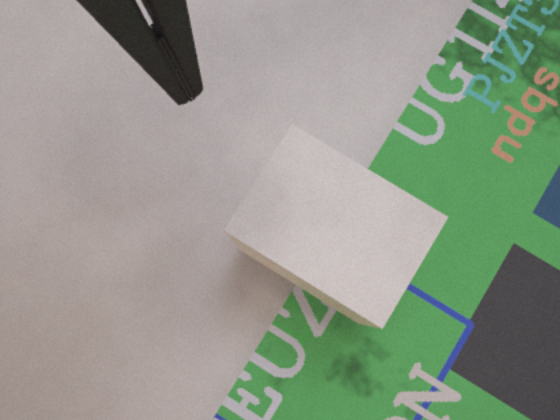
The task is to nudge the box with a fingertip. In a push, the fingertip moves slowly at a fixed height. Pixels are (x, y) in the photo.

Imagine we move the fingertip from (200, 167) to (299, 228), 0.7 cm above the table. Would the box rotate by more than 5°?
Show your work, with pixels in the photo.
In the photo, it goes mostly right.
The center of mass is at (329, 235). Projected to the push's height, it's at (325, 241).
The push's line passes through the center of mass.
Pushing right, through the center of mass, slides it with almost no turn.
Answer: No
